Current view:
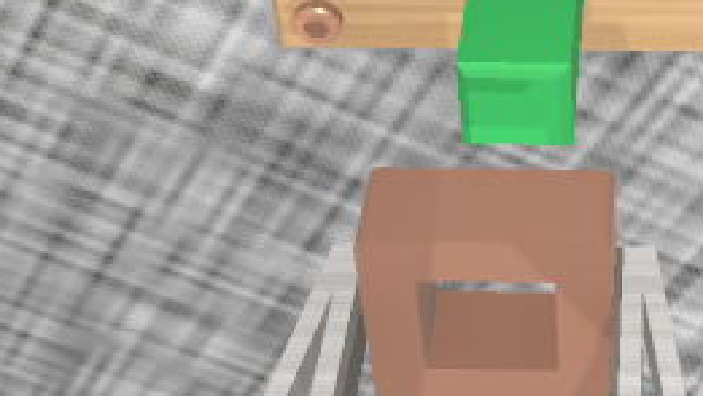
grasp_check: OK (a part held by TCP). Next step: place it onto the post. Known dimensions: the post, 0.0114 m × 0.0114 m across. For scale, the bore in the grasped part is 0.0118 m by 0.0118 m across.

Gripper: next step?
It's lined up and straight, so slide it straight on.
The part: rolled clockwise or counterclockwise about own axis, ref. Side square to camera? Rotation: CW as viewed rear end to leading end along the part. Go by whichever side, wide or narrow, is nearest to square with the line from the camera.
counterclockwise
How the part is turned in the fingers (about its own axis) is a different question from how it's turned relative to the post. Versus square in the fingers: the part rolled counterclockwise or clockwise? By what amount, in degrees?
0°
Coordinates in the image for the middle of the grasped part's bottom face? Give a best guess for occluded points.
(498, 249)
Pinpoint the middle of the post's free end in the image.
(514, 112)
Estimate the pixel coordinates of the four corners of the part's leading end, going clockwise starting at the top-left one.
(368, 164), (615, 167), (617, 326), (390, 324)
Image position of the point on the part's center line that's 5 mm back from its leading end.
(492, 293)
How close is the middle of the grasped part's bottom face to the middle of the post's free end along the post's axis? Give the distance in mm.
17.4 mm
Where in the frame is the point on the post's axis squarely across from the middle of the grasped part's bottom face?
(498, 248)
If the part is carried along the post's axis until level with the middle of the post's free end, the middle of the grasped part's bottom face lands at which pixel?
(514, 112)
